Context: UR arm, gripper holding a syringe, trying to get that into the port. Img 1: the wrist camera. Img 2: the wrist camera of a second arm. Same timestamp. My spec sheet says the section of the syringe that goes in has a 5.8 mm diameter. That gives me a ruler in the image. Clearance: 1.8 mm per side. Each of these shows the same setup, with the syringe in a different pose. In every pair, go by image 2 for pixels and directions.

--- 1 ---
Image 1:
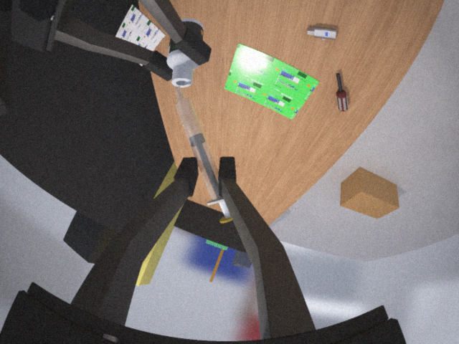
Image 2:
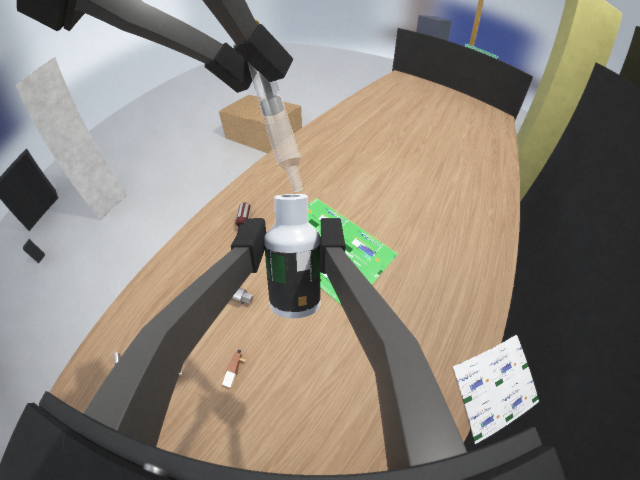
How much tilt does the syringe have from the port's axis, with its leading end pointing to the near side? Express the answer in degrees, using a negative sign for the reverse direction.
+15
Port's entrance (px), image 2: (291, 196)
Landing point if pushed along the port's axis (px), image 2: (298, 196)
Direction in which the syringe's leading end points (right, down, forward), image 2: [0.30, 0.95, 0.08]

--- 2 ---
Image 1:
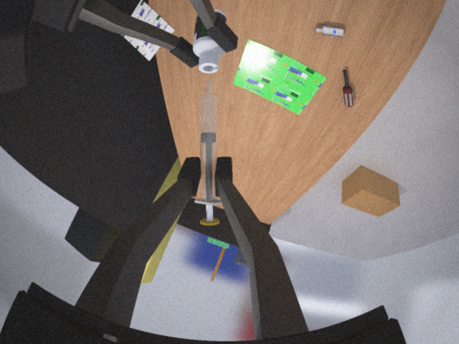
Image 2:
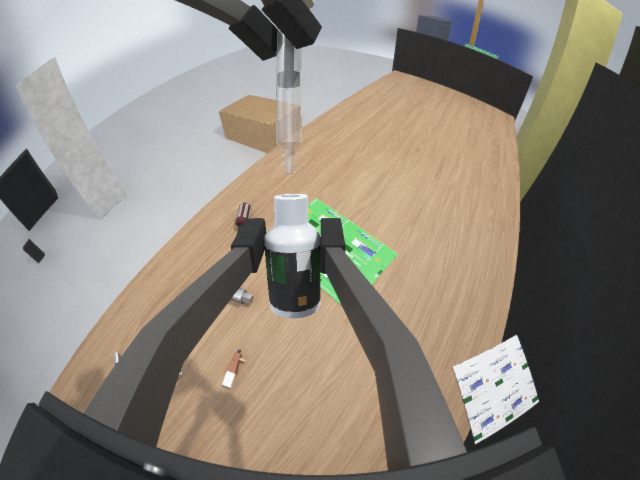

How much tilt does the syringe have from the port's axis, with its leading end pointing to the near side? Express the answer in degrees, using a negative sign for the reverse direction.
0
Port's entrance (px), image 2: (291, 196)
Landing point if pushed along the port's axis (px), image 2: (289, 195)
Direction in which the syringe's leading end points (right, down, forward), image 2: [0.00, 0.95, 0.31]

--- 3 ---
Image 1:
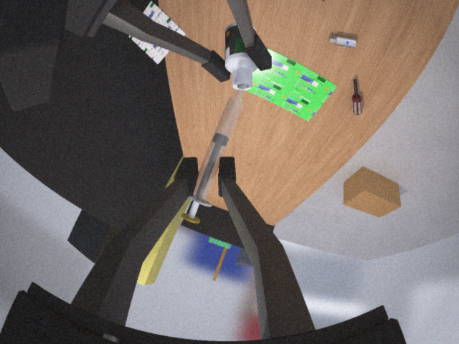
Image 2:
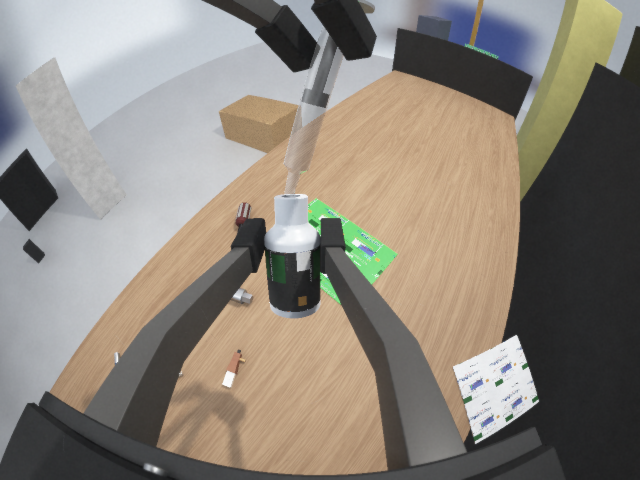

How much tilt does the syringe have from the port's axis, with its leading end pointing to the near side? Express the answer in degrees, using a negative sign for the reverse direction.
-16
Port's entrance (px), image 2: (291, 196)
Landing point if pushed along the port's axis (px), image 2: (289, 196)
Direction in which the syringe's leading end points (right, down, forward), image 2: [-0.27, 0.81, 0.52]

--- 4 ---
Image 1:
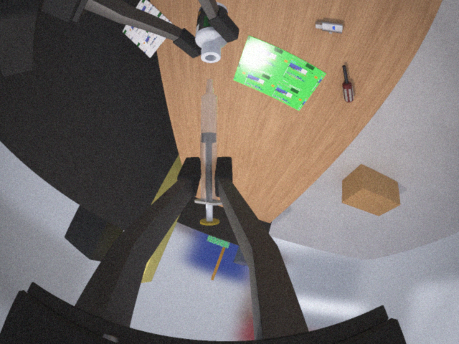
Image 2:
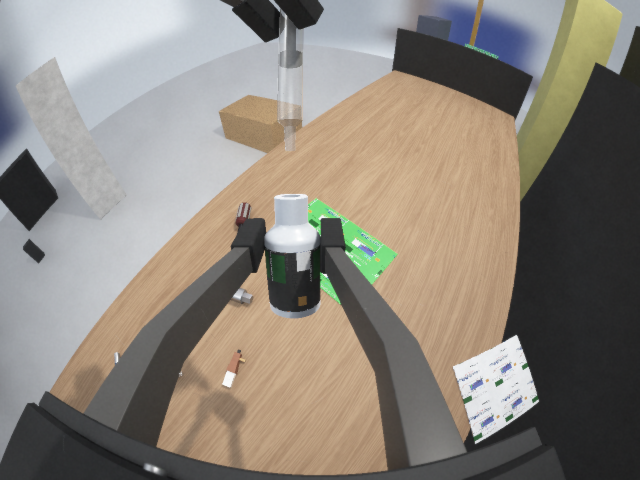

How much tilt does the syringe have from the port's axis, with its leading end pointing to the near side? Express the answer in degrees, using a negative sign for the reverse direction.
0
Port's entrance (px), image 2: (291, 196)
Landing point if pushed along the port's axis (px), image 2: (291, 196)
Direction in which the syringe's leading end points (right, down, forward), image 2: [0.00, 0.95, 0.31]

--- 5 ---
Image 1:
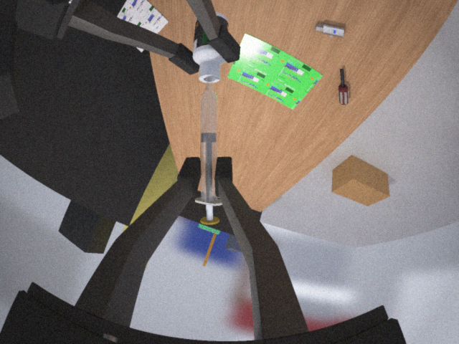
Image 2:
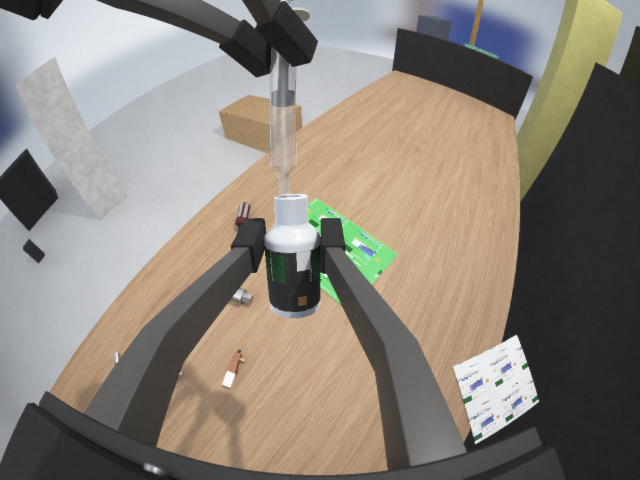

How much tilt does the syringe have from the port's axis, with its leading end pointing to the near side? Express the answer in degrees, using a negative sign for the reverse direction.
0
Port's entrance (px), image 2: (291, 196)
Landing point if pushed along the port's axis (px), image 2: (284, 197)
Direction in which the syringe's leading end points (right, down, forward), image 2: [0.00, 0.95, 0.31]

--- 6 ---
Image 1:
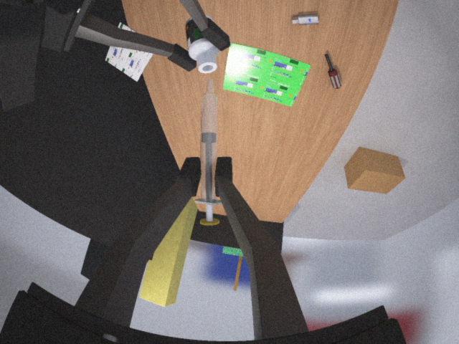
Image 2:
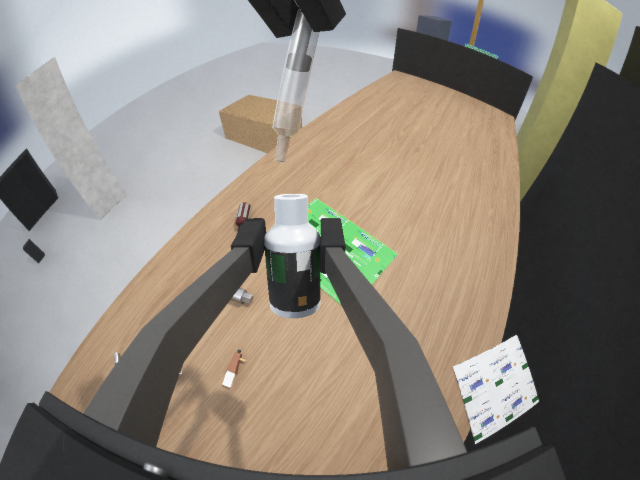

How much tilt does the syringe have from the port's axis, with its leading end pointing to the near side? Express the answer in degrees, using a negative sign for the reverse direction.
-5
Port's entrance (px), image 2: (291, 196)
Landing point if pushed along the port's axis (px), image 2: (281, 198)
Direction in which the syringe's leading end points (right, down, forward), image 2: [-0.19, 0.91, 0.37]
